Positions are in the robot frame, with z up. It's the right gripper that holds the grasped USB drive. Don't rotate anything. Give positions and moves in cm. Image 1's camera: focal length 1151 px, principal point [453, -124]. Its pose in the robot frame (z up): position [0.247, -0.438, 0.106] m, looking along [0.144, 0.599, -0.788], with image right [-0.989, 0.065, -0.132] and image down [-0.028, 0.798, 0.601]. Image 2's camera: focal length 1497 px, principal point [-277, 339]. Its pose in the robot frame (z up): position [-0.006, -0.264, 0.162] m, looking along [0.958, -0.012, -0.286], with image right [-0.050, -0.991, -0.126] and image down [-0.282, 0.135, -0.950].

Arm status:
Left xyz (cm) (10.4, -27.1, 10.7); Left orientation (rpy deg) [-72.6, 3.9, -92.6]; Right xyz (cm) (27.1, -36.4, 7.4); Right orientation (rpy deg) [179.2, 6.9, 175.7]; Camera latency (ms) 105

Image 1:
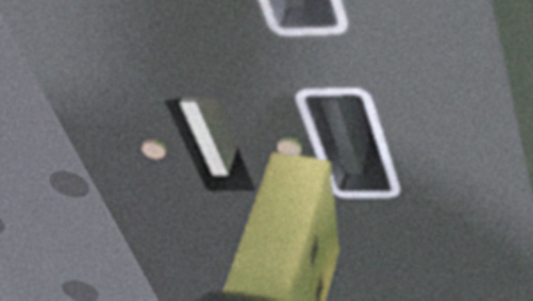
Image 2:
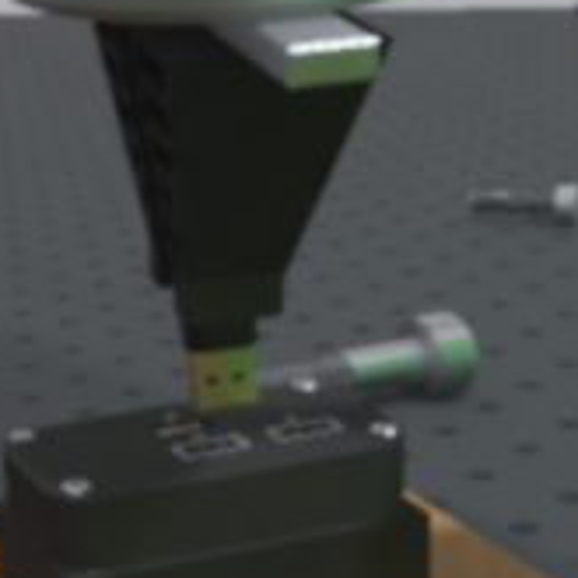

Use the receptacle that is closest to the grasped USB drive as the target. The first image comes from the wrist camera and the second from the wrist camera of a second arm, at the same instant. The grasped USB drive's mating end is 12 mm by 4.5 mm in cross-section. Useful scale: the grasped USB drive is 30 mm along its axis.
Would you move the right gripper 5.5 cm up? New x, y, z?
(27.1, -36.4, 12.9)

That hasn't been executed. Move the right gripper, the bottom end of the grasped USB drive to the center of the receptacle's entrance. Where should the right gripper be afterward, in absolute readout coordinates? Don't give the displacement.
(27.0, -36.1, 6.5)
